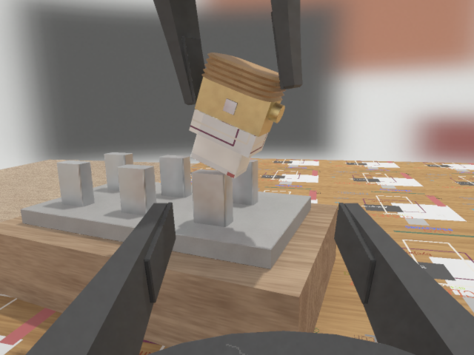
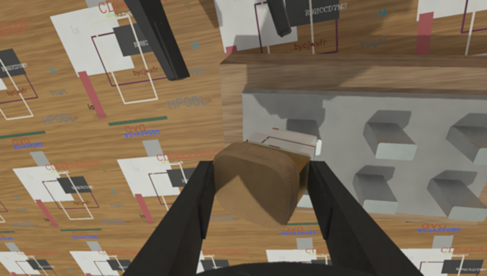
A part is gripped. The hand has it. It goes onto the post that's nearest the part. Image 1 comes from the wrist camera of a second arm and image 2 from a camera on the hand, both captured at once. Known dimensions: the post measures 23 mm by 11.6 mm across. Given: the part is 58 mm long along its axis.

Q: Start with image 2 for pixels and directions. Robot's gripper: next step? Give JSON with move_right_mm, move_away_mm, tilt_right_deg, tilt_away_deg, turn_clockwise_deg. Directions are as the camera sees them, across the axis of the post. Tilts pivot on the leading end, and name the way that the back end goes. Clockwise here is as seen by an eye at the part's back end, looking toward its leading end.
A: {"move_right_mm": 6.4, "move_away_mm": 5.5, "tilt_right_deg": 21, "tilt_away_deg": 7, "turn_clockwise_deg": 1}

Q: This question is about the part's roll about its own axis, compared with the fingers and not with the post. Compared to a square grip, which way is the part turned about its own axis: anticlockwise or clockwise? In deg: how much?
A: 0°

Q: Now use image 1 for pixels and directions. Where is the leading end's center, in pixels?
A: [218, 164]

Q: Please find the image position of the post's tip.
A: [211, 172]

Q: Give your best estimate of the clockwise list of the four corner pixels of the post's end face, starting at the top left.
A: [190, 172], [199, 169], [233, 171], [224, 175]

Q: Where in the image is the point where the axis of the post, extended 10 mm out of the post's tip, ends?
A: [211, 155]

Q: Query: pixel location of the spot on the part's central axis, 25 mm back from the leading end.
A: [231, 124]

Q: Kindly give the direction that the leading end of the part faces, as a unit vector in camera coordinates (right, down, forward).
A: [-0.31, 0.87, 0.38]

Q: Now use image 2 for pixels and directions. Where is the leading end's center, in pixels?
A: [292, 144]

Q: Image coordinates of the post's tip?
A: [303, 146]

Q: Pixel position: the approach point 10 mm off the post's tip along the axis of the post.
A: [304, 154]

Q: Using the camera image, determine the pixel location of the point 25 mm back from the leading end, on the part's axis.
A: [276, 161]

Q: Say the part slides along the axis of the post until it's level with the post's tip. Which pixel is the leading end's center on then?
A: [292, 140]

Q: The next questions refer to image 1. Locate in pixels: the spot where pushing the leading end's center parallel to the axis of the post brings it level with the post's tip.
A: [218, 174]

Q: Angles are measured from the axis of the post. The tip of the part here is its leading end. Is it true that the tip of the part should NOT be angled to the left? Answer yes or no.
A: yes

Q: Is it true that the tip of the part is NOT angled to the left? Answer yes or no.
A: no
